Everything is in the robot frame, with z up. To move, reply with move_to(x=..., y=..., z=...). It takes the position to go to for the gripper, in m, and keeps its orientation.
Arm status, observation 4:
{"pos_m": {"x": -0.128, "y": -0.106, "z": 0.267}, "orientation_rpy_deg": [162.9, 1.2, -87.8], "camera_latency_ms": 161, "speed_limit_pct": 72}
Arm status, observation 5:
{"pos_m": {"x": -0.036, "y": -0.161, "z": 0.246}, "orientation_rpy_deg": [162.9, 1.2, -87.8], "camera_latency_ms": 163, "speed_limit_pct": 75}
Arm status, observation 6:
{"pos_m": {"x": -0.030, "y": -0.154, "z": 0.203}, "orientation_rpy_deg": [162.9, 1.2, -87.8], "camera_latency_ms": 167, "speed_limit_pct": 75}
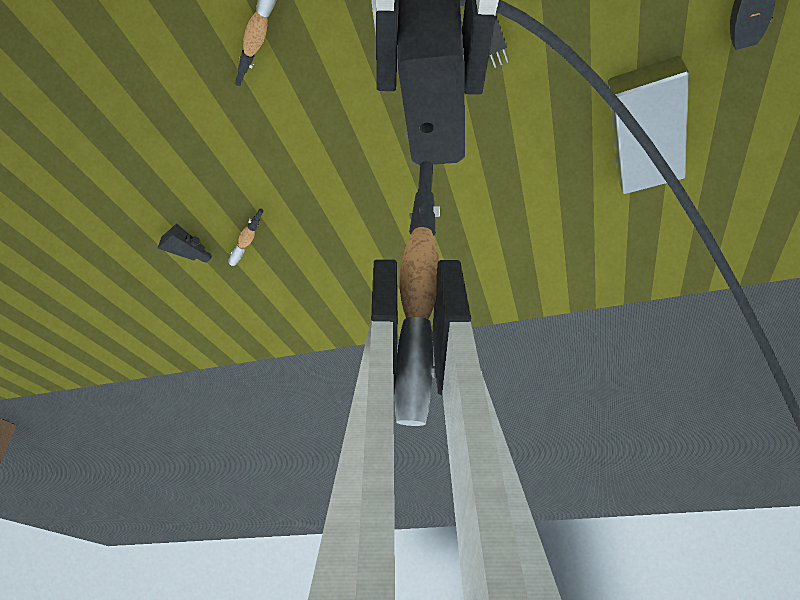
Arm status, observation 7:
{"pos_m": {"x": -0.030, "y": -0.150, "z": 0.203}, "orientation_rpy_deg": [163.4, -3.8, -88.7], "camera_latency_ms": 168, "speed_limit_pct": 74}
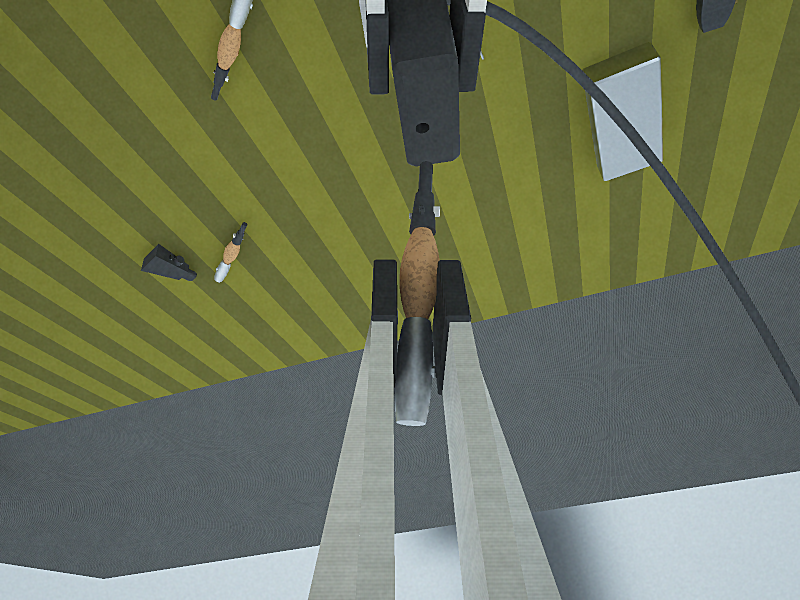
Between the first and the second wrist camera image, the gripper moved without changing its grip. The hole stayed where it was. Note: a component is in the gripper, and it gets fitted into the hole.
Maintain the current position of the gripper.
move_to(x=-0.030, y=-0.150, z=0.203)
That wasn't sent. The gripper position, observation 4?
{"x": -0.128, "y": -0.106, "z": 0.267}
